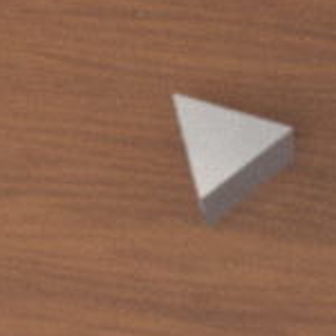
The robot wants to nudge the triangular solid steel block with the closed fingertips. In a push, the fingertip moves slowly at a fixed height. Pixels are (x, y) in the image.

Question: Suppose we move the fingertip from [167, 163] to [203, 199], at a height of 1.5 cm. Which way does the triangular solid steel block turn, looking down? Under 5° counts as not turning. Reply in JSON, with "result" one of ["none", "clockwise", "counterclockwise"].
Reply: {"result": "counterclockwise"}
